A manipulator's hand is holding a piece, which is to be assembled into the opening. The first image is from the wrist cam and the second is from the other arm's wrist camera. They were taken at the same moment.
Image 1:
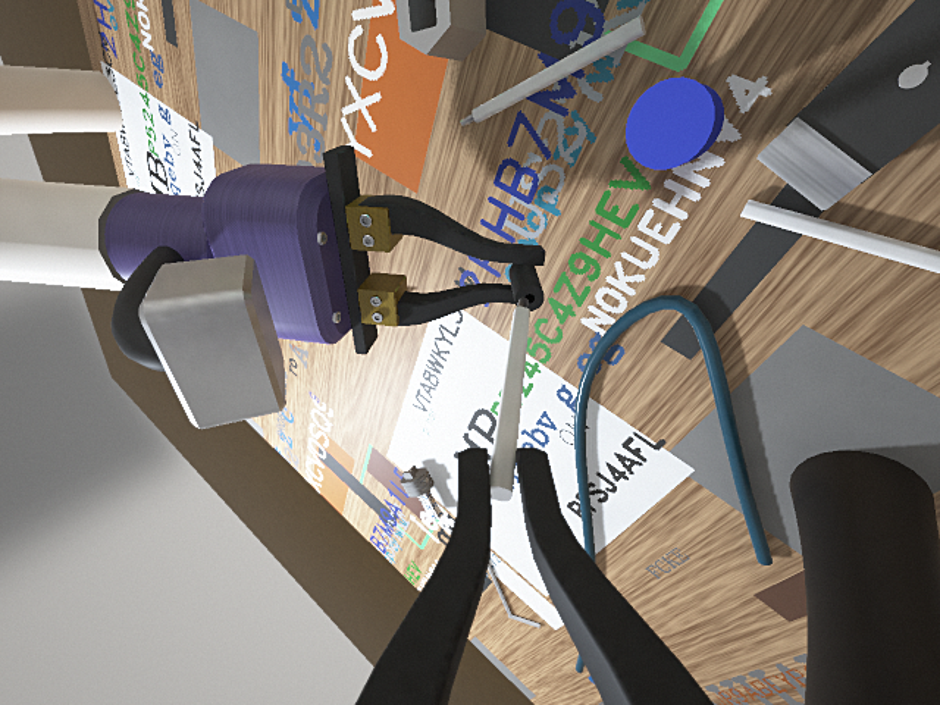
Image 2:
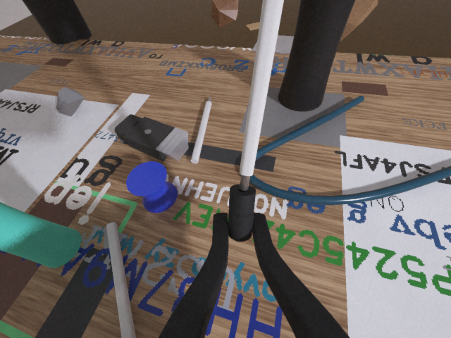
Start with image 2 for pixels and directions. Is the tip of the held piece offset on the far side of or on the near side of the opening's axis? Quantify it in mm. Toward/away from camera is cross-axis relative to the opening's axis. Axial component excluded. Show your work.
Image 2: tip at (243, 188), opening at (242, 189)
Image 1: tip at (523, 301), opening at (529, 298)
Let g be the gap along the axis, d the offset away from image 2's camera, and s the offset to the right in image 2
s ≈ 0.4 mm
In image 2 it looks 0.6 mm out along the axis: 0.9 g + 0.44 d = 0.6
In image 1 it looks -2.4 mm across the axis (right is positive): 0.89 d - 0.45 s = -2.4
Solving: g = 1.9 mm, d = -2.5 mm
=> Near side, 2.5 mm
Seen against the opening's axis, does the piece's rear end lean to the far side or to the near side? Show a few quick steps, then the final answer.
If it were straight, the piece would be seen about 64° from end-on
It's seen about 54° from end-on
Its rear end leans 64 - 54 = 10° to the near side, so its tip points to the far side
=> Near side
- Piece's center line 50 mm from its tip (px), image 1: (511, 397)
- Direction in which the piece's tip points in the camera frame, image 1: [0.18, -0.62, 0.76]
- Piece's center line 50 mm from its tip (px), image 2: (266, 44)
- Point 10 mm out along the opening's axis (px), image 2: (244, 167)
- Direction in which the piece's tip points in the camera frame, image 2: [-0.07, 0.86, 0.51]
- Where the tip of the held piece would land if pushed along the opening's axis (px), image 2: (243, 192)
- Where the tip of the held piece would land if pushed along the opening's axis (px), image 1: (522, 298)
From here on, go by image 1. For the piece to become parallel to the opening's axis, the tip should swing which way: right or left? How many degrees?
Left, 11°
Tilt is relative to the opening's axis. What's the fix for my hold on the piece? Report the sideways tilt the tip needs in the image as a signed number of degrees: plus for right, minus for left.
-11°
